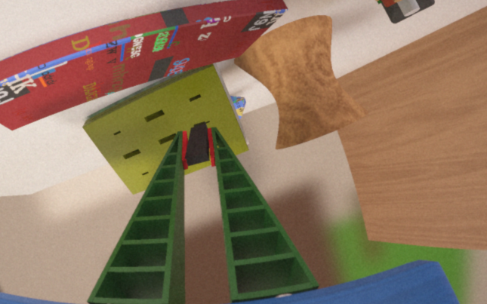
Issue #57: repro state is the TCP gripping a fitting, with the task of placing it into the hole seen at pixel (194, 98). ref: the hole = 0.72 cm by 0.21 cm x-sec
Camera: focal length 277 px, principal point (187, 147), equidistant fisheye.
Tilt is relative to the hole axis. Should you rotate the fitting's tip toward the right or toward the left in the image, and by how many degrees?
Toward the left, 7°

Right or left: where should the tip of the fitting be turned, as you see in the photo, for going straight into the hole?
left

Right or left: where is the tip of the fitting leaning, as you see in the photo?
right

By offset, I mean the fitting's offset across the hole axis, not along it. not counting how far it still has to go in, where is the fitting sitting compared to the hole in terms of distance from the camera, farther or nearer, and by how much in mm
farther, 7.1 mm

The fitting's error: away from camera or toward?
Away from the camera.

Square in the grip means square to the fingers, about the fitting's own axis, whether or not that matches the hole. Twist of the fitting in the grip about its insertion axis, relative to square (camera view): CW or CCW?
CCW

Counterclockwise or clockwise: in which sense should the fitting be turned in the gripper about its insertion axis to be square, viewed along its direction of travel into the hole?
Clockwise
